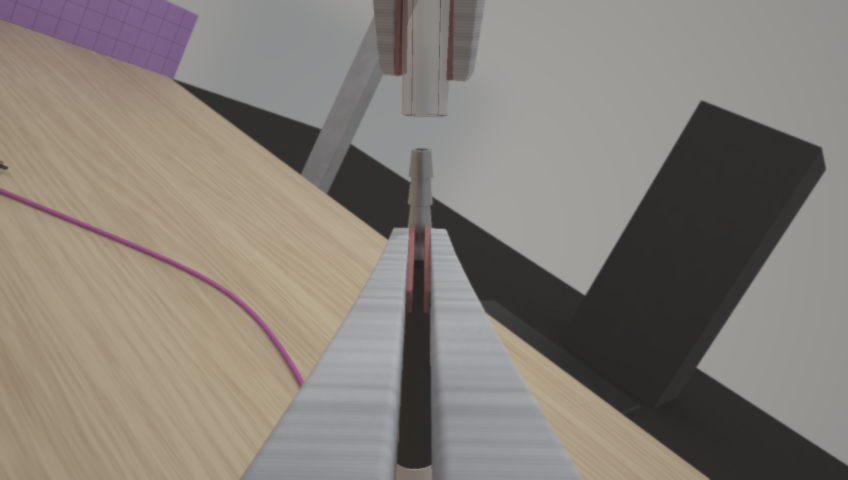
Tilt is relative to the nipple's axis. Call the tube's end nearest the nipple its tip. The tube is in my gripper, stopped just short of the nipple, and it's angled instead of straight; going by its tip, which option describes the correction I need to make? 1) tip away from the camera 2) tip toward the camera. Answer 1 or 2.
1

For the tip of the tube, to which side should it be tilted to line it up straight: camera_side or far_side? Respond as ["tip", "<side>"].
["tip", "far_side"]

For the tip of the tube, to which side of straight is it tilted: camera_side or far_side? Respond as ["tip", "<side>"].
["tip", "camera_side"]
